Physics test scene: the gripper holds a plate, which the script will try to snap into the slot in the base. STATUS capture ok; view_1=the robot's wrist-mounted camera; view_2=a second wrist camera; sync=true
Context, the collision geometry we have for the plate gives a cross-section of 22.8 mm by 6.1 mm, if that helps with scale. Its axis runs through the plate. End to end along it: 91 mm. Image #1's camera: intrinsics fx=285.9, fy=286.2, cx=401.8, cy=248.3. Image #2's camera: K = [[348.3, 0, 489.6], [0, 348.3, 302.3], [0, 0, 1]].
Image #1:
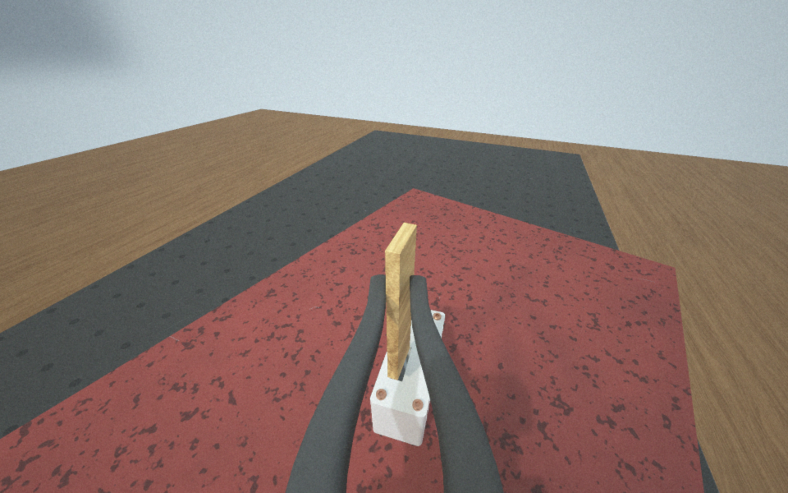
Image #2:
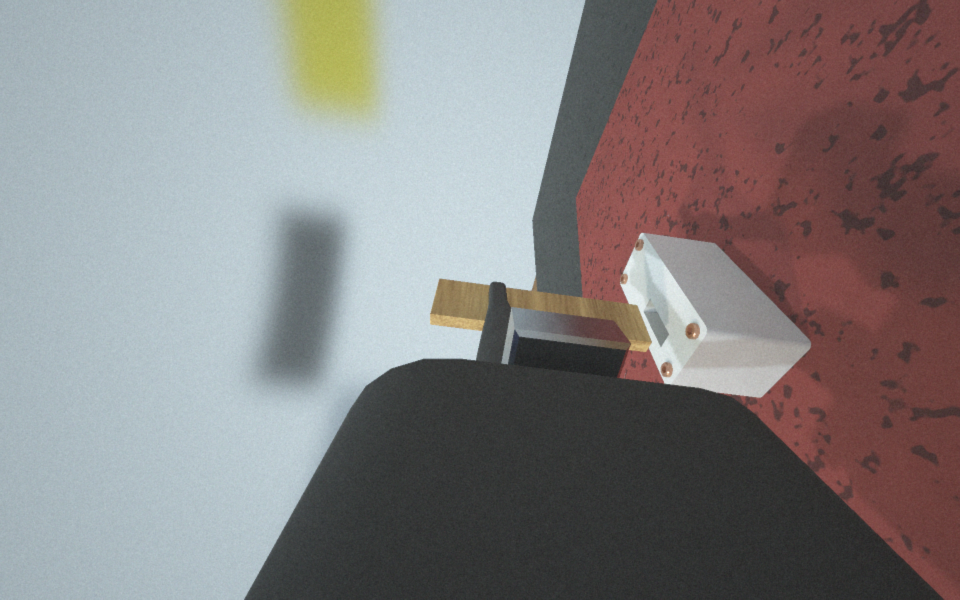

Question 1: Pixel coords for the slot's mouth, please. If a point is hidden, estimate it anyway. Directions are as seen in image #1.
(401, 362)

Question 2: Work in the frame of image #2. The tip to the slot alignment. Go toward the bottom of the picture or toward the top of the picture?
Up

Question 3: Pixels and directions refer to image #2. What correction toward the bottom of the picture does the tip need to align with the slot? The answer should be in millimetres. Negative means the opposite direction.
-3

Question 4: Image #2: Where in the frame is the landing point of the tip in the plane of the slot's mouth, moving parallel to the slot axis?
(659, 329)

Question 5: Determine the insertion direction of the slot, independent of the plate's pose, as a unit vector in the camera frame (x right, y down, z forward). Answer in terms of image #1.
[-0.02, 0.81, 0.59]

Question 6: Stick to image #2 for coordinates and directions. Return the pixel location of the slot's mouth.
(655, 321)

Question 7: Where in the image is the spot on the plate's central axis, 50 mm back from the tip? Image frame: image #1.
(400, 304)

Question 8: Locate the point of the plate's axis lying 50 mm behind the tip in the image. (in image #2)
(529, 312)

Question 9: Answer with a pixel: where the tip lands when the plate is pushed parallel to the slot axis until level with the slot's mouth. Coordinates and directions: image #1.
(399, 369)

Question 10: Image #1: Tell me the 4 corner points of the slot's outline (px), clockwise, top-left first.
(400, 344), (411, 347), (402, 381), (389, 378)

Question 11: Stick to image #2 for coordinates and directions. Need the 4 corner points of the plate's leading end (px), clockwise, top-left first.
(637, 304), (652, 342), (646, 352), (632, 314)

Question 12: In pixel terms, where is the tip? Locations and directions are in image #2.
(641, 327)

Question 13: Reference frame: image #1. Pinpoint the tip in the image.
(399, 361)

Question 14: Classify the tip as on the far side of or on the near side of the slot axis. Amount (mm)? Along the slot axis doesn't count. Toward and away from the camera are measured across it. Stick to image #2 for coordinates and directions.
Near side, 4 mm

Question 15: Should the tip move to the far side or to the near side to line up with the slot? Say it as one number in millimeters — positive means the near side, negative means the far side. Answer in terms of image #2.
-4

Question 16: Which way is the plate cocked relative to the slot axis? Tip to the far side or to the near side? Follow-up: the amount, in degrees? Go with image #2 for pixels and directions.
0°

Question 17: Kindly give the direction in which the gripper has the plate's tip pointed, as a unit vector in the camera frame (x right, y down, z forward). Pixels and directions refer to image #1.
[-0.02, 0.81, 0.59]

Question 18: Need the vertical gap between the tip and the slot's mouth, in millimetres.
8 mm

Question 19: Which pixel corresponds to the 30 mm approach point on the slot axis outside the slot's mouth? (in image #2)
(590, 313)

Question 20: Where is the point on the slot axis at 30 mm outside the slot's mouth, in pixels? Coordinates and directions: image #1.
(402, 331)

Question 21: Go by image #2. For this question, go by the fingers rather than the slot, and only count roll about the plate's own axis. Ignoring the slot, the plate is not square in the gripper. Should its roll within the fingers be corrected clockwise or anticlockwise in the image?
Anticlockwise

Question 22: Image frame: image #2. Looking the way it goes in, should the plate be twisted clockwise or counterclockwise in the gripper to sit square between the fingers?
It should be twisted counterclockwise in the gripper.

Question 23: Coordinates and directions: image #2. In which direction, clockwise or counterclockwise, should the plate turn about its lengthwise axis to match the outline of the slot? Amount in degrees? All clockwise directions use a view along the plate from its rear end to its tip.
Counterclockwise, 4°

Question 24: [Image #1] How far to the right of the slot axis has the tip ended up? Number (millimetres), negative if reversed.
-1

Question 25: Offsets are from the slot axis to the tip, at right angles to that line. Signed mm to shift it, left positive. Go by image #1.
-1 mm
